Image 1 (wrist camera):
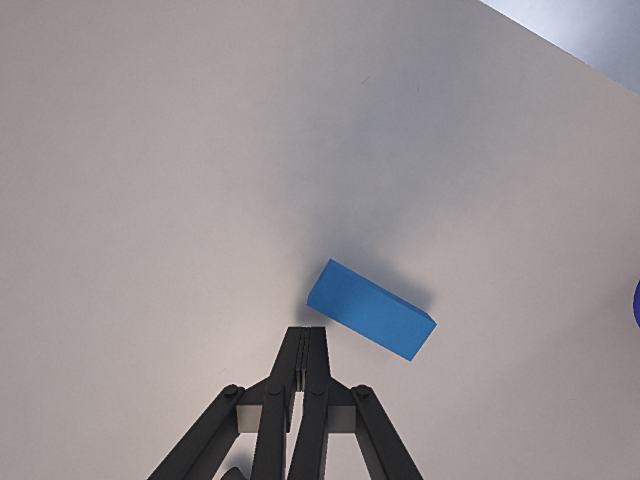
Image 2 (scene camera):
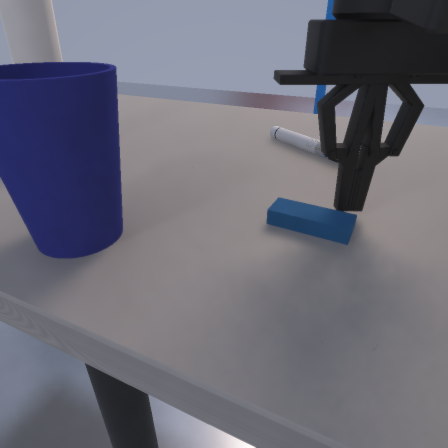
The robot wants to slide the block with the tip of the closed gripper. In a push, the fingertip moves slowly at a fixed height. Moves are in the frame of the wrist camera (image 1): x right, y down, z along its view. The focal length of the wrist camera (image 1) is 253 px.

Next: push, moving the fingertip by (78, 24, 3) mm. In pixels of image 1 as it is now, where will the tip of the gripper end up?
(452, 377)

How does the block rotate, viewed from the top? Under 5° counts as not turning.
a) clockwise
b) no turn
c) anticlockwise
b

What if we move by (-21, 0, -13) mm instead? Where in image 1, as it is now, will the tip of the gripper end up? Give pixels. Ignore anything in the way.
(260, 346)
